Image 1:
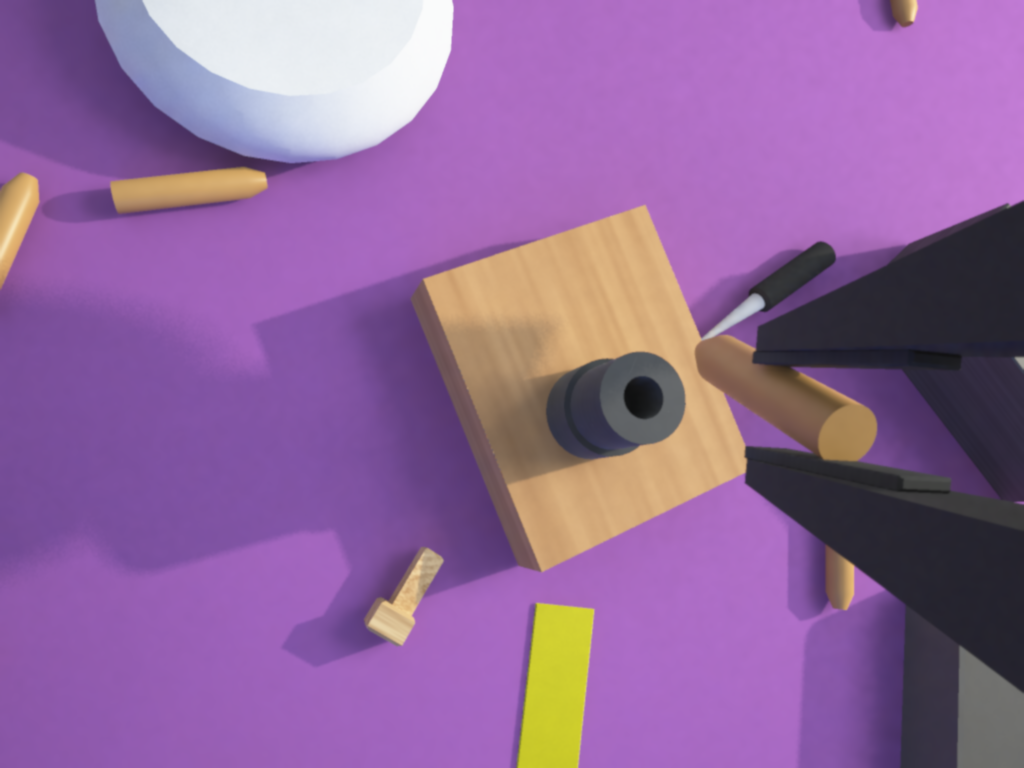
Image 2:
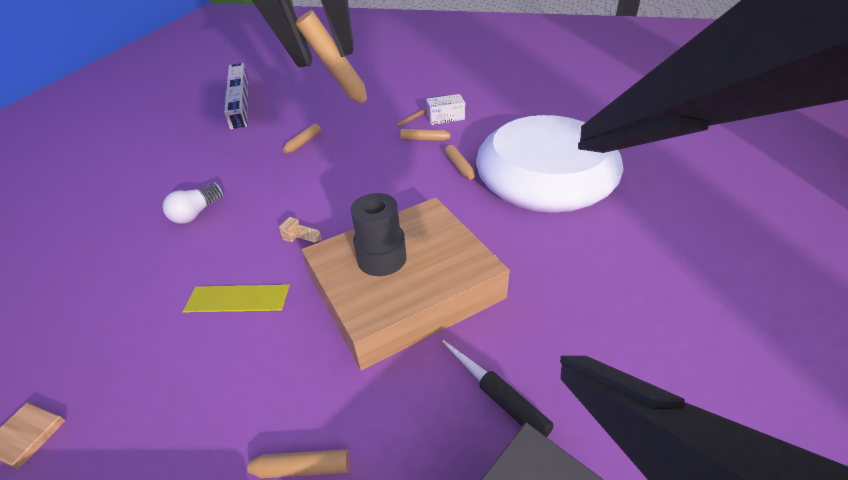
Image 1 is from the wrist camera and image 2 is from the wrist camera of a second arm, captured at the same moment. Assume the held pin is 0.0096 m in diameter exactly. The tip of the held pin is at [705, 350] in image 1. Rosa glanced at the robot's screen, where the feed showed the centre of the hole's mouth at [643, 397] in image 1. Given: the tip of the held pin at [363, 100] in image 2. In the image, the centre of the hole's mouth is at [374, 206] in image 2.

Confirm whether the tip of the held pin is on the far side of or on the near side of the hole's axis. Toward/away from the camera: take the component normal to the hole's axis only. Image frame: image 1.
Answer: Near side

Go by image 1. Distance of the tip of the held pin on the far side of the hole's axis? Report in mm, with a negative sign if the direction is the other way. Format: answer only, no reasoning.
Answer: -11.7

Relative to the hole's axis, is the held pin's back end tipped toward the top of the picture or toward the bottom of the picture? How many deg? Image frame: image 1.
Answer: 25 deg down

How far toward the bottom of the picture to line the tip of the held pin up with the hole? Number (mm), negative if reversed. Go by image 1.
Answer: 5.8

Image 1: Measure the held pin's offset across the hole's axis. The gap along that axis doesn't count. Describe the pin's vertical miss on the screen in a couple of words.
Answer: Too far up

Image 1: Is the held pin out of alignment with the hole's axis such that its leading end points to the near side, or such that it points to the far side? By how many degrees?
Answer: 10 deg to the far side

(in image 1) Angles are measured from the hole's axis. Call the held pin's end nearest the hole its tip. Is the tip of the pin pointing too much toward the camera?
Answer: No
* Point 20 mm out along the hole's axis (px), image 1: [680, 387]
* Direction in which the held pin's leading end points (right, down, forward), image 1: [-0.24, -0.32, 0.92]
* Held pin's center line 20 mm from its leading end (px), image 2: [337, 64]
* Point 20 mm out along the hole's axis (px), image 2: [369, 175]
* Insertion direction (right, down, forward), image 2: [0.05, 0.74, 0.67]
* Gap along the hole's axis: 54.3 mm
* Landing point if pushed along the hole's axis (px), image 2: [376, 192]
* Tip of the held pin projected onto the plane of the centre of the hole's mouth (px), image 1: [598, 388]
